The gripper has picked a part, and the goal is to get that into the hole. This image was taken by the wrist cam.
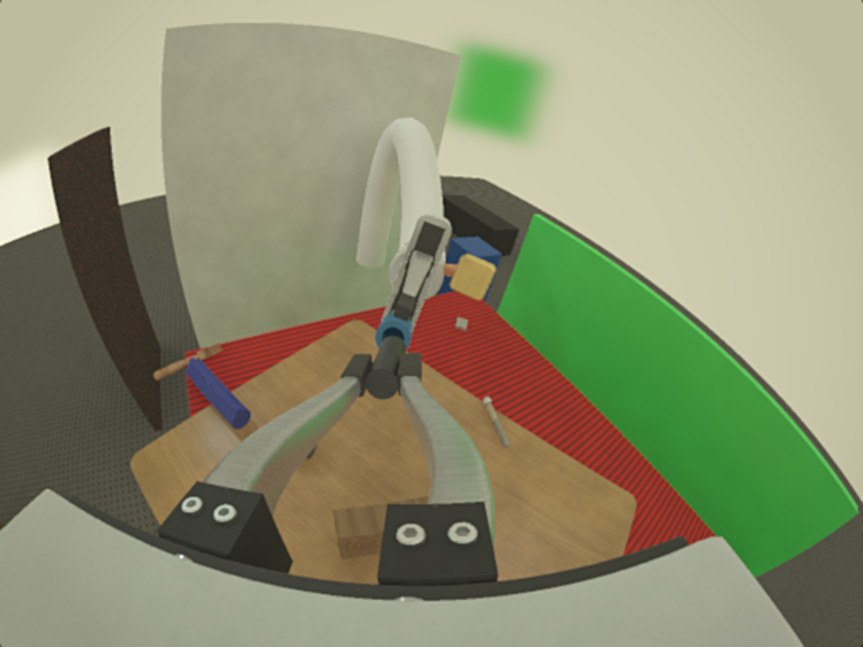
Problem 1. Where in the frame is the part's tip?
(393, 348)

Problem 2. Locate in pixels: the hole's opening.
(392, 338)

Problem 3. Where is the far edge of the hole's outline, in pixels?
(389, 349)

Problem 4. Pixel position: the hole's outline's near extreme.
(396, 327)

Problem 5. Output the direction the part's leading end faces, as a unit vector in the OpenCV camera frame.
[-0.01, -0.25, 0.97]

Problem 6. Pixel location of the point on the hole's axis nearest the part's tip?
(388, 350)

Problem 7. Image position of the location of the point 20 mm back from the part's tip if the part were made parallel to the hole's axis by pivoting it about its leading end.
(389, 361)

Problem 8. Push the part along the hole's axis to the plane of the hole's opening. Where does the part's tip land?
(396, 337)

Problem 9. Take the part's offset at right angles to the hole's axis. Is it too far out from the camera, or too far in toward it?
Too far in toward the camera, 1.7 mm.

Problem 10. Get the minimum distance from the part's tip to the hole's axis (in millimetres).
2.6
